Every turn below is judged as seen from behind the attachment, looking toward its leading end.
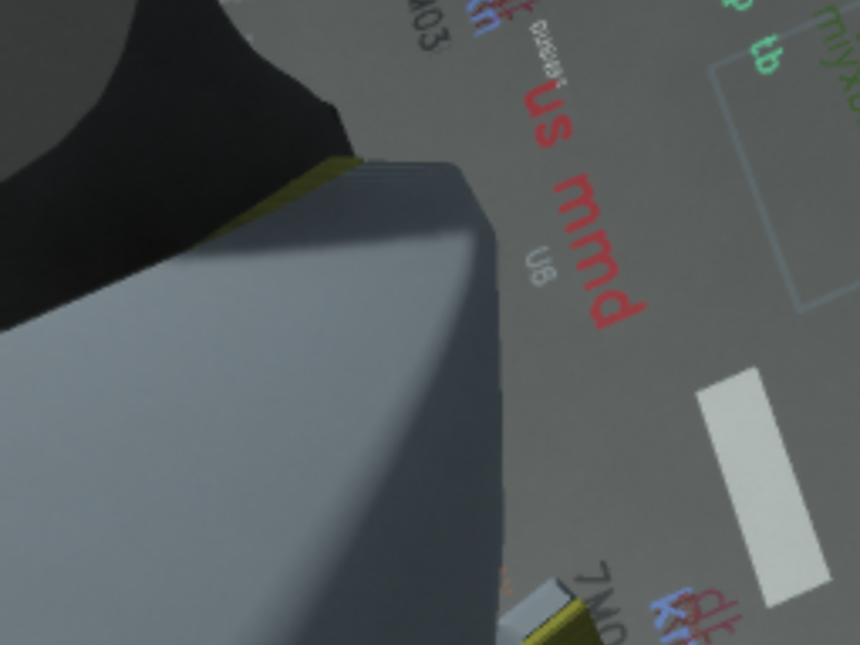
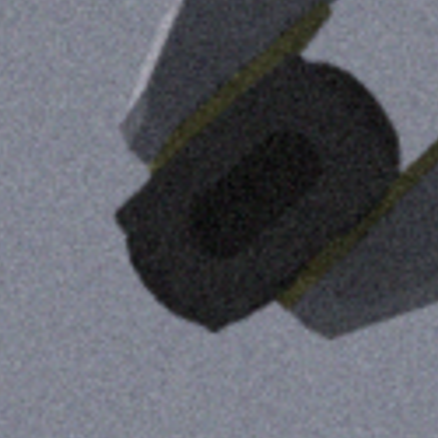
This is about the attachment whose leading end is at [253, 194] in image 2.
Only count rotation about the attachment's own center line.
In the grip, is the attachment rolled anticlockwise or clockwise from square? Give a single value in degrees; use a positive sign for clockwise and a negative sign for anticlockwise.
-4
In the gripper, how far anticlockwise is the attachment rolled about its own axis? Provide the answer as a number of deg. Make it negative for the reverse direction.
4
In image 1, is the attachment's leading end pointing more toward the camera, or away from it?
away
